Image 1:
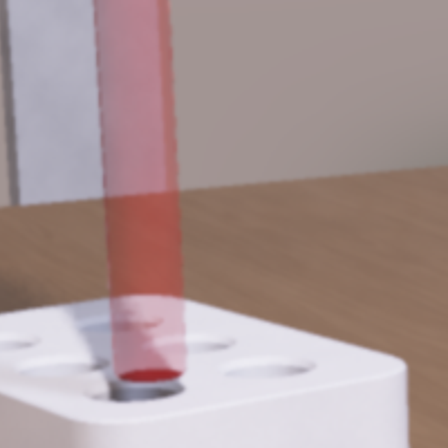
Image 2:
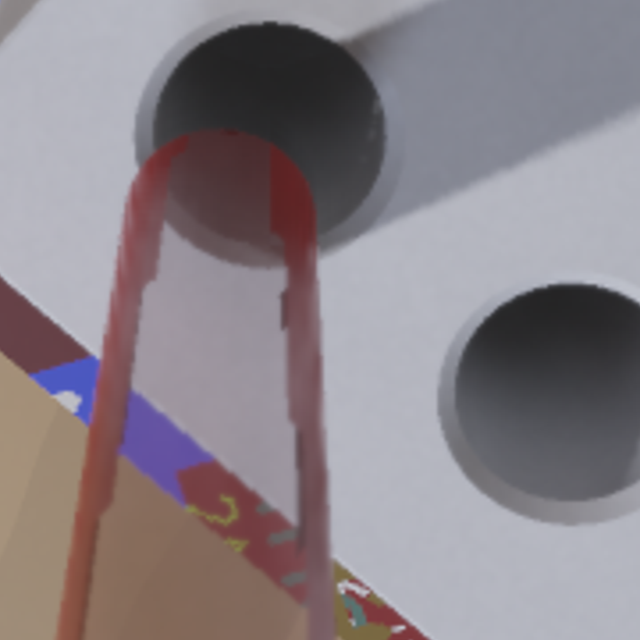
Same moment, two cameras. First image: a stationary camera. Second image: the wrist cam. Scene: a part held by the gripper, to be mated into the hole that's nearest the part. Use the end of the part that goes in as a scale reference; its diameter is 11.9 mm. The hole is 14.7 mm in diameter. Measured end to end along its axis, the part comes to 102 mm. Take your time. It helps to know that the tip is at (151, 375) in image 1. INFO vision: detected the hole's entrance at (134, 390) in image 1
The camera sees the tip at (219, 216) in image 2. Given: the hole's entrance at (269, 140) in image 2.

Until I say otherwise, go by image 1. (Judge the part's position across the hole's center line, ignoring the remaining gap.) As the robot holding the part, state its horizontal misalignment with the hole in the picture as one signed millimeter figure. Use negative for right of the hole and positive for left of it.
-3 mm
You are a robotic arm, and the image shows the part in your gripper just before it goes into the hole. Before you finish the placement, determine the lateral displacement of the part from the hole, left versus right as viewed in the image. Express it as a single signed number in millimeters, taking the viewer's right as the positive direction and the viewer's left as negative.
+3 mm
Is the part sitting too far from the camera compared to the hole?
No
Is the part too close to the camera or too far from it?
Too close
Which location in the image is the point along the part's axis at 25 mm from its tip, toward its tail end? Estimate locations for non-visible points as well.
(143, 222)
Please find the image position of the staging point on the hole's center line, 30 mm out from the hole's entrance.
(125, 208)
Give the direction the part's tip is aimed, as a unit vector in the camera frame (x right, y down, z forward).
[0.04, 0.97, 0.23]
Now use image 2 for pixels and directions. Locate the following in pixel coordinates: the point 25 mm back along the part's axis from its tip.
(212, 359)
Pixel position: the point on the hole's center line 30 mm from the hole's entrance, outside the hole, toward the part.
(268, 300)
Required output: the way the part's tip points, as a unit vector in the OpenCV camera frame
[0.09, -0.19, 0.98]
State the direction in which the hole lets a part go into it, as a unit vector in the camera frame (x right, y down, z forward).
[0.09, -0.19, 0.98]
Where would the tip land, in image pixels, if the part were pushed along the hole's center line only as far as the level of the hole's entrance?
(220, 200)
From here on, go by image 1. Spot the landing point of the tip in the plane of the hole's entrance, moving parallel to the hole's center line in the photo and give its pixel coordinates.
(152, 395)
